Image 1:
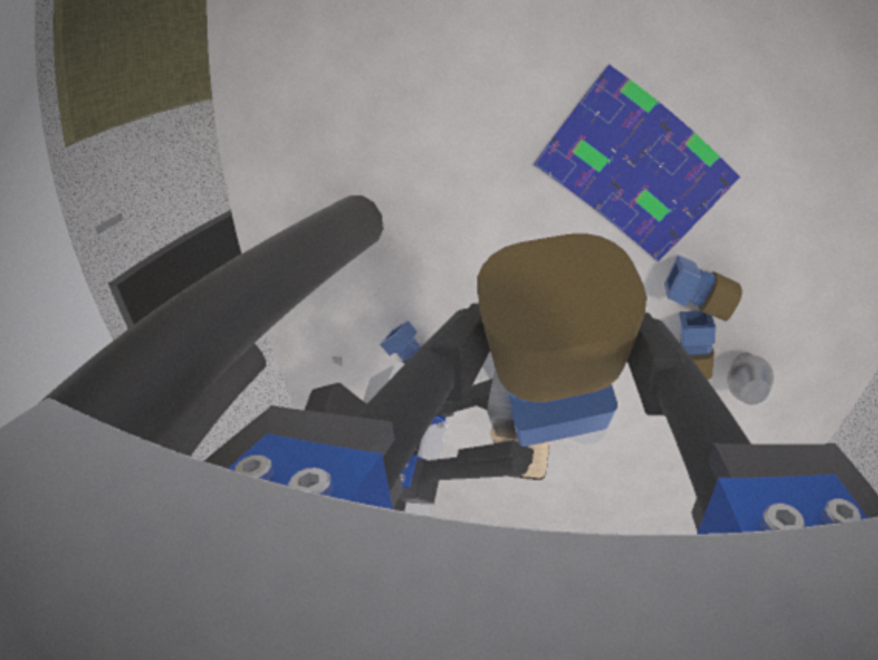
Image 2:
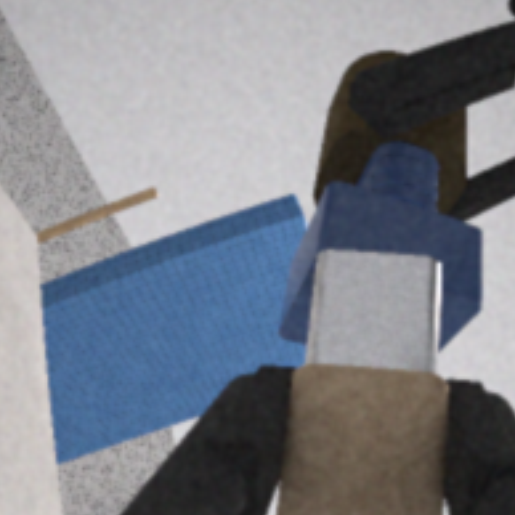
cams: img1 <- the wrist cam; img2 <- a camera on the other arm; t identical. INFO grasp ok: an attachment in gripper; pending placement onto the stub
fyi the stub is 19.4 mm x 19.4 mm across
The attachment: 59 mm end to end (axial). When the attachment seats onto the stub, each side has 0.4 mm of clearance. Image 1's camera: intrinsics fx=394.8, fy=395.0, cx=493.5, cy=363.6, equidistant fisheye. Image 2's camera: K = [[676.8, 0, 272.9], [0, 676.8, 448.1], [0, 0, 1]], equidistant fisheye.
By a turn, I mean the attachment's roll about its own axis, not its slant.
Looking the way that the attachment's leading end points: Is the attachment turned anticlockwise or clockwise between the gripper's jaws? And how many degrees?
16.4 degrees anticlockwise

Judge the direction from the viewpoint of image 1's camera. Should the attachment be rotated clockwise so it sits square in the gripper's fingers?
yes
